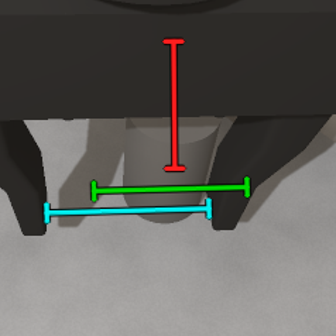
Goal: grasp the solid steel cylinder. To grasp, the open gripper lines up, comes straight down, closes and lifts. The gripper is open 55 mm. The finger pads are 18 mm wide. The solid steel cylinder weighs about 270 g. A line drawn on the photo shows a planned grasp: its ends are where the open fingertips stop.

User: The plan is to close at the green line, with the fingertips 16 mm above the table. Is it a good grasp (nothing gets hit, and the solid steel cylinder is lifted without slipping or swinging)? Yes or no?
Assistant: Yes
